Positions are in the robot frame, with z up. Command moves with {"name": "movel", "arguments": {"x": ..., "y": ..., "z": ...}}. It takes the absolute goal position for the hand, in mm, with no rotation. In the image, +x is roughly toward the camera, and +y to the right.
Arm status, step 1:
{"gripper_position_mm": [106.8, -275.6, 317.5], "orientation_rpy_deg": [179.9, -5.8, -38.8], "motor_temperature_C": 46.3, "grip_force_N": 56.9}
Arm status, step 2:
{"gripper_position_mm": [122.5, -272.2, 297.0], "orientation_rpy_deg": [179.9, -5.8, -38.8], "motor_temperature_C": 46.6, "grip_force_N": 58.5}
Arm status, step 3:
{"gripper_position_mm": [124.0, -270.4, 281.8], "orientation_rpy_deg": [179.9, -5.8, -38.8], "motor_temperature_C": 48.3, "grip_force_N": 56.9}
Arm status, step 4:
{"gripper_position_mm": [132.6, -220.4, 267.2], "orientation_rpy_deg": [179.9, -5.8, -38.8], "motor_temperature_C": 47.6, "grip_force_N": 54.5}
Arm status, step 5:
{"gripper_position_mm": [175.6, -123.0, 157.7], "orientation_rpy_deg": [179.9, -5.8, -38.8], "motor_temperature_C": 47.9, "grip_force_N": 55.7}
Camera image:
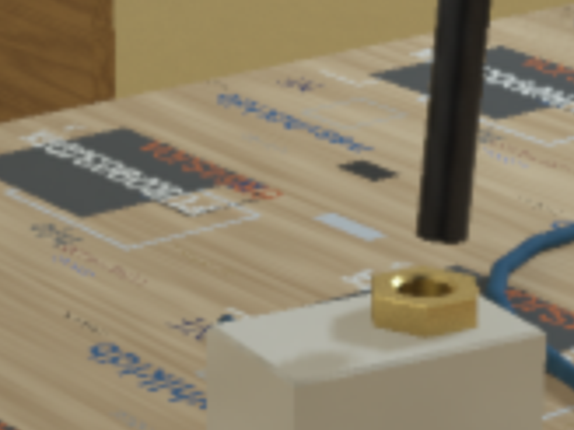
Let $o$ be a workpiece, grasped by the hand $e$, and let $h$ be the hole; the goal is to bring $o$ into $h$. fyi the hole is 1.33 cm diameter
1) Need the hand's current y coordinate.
-123.0 mm
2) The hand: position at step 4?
[132.6, -220.4, 267.2]
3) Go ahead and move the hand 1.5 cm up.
{"name": "movel", "arguments": {"x": 175.6, "y": -123.0, "z": 172.7}}
